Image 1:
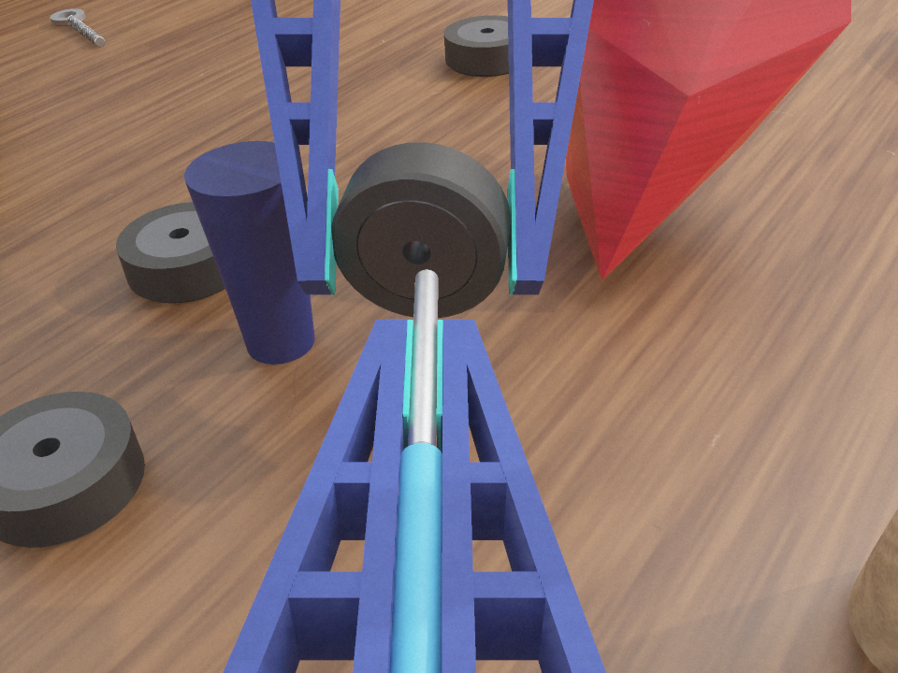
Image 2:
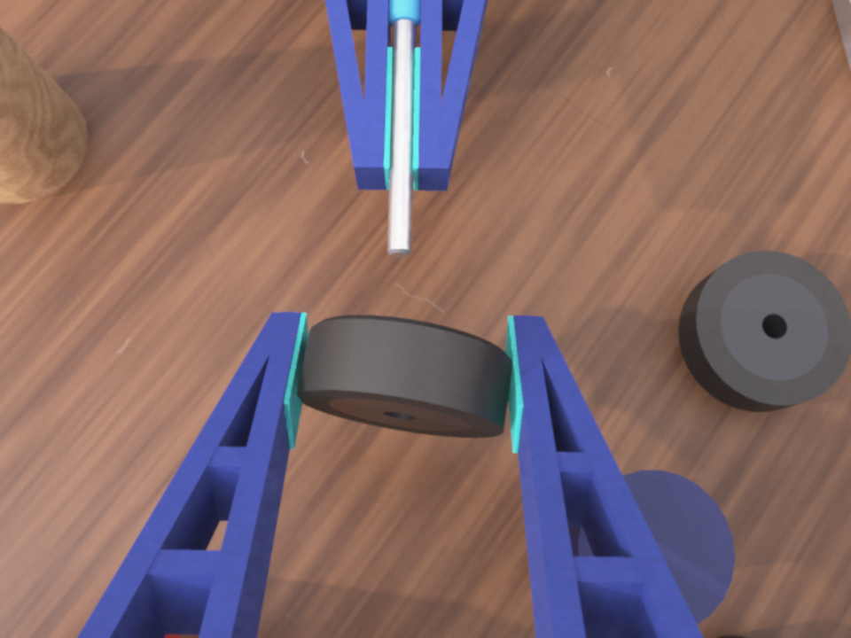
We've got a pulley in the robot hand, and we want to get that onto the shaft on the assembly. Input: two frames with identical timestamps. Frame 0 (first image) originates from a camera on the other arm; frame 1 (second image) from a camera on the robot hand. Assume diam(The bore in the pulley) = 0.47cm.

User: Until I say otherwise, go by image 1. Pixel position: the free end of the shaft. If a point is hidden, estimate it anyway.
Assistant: [426, 277]

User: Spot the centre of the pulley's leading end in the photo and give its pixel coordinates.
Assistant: [416, 252]

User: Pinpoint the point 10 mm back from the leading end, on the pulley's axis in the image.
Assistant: [426, 218]

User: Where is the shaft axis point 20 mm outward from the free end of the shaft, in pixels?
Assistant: [428, 209]

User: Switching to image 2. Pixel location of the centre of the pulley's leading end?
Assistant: [411, 345]

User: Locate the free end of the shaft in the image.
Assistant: [399, 255]

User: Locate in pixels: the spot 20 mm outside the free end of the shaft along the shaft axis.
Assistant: [396, 396]

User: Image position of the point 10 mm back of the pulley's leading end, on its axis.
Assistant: [399, 414]

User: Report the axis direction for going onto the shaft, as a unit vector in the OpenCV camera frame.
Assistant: [0.02, -0.97, 0.23]

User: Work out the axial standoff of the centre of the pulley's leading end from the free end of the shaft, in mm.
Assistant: 12.2 mm

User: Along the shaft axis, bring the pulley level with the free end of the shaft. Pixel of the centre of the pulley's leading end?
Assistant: [413, 263]

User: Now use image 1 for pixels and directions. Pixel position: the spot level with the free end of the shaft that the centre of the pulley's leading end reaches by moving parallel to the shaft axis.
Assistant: [414, 296]

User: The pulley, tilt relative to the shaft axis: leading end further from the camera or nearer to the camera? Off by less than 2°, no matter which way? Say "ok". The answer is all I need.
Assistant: Further

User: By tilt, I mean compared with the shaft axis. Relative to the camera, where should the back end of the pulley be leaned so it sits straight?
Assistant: Away from the camera

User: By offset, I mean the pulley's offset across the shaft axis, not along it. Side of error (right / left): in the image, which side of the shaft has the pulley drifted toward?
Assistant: Left

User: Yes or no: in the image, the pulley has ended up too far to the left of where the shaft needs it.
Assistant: Yes

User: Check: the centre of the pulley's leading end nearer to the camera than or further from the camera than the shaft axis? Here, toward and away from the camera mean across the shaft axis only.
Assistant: Further

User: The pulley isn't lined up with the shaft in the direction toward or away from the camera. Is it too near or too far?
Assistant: Too far

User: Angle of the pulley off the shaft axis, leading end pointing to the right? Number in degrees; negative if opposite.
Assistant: -8

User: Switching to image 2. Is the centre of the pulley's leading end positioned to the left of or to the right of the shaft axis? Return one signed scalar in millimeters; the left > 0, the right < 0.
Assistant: -2.0

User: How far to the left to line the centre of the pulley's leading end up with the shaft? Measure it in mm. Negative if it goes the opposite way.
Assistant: +2.0
